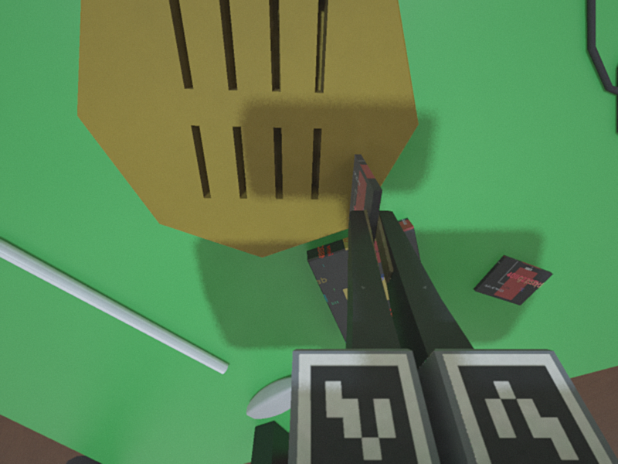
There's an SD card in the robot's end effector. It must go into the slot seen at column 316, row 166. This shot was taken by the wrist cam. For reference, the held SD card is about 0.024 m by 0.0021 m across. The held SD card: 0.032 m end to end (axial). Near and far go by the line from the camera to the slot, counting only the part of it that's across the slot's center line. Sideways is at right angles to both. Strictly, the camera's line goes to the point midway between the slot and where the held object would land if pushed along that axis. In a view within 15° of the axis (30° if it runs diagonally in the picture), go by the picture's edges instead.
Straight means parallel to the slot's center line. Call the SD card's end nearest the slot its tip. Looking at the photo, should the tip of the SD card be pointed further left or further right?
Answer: It should be pointed further left.
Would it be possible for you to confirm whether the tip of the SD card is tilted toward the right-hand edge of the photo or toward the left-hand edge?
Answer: It is tilted toward the right-hand edge.
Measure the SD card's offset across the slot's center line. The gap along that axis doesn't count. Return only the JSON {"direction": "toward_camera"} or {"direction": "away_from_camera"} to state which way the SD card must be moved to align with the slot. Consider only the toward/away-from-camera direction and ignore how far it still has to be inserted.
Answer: {"direction": "toward_camera"}
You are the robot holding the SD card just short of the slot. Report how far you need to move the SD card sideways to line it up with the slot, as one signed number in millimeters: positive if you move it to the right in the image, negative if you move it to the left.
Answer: -10.0 mm
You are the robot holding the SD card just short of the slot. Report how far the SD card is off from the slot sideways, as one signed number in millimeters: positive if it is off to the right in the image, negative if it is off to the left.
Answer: +10.0 mm
